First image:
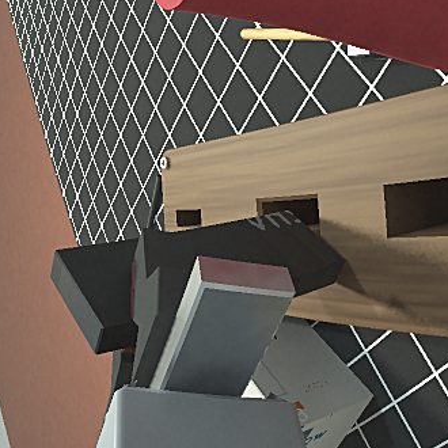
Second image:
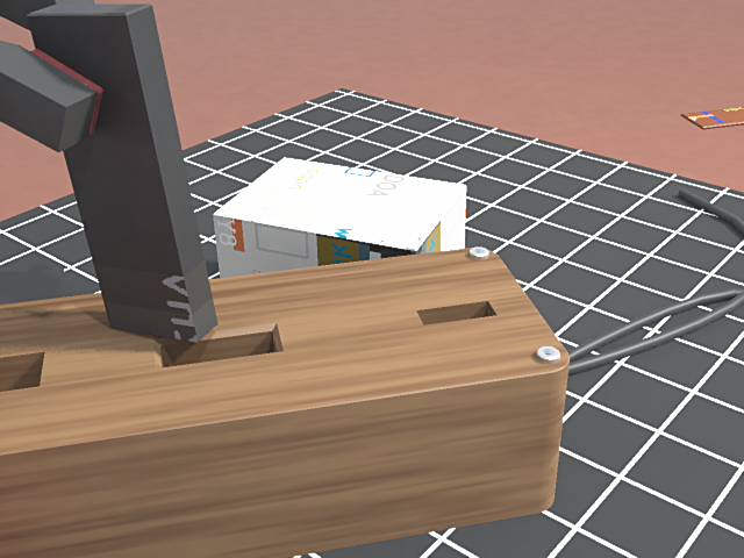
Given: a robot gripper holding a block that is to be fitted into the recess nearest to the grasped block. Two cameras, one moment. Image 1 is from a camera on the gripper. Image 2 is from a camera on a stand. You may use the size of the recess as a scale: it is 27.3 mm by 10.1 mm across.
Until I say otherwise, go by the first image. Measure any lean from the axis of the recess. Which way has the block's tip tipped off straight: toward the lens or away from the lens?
Away from the lens, by 4°.
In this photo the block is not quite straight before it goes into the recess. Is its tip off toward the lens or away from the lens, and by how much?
Away from the lens, 4°
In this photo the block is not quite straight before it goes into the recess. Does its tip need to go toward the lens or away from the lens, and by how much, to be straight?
Toward the lens, 4°
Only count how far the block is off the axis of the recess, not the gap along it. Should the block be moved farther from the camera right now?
Yes
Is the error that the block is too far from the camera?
No
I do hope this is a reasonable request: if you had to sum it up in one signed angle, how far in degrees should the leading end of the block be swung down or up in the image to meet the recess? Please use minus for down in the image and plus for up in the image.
-4°
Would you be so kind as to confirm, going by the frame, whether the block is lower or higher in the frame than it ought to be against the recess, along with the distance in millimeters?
Lower, 10.2 mm
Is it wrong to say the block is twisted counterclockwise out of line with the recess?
Yes
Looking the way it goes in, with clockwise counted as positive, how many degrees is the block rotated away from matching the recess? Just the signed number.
+36
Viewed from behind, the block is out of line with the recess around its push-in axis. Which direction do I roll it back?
Counterclockwise
